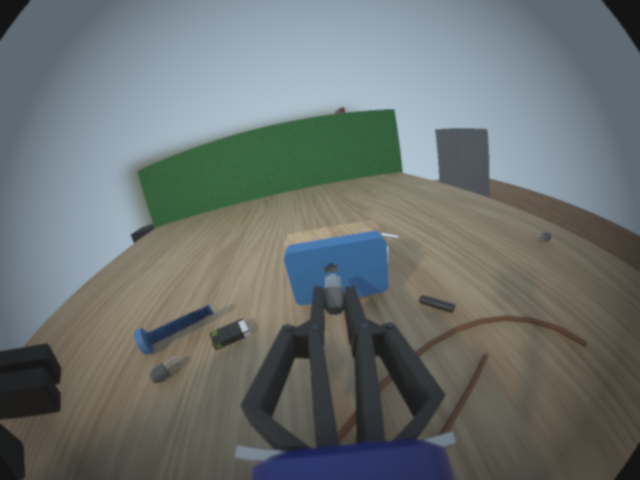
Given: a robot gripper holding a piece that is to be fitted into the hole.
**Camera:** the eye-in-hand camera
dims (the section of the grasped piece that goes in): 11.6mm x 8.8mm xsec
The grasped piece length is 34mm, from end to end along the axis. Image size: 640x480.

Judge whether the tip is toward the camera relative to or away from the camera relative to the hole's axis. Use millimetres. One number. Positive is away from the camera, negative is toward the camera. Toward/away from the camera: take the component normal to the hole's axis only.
-3
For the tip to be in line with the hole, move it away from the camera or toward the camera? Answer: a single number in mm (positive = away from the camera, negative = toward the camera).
3
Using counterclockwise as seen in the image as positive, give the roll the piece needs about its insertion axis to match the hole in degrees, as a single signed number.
10
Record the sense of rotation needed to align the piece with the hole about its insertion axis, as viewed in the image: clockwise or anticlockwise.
anticlockwise
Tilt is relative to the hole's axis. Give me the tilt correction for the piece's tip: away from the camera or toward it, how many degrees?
Away from the camera, 9°
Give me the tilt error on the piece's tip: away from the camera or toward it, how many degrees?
Toward the camera, 9°
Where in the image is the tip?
(332, 279)
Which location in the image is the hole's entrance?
(331, 269)
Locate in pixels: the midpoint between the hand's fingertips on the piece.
(333, 297)
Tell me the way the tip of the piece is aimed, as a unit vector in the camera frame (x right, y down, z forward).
[0.00, -0.54, 0.84]
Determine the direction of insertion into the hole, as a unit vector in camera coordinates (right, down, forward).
[0.00, -0.41, 0.91]
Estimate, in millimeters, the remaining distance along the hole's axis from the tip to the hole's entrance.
22 mm
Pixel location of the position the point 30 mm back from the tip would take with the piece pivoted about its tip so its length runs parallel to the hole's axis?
(335, 301)
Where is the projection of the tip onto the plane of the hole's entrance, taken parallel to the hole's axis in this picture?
(330, 265)
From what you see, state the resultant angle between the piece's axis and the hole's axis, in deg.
9°
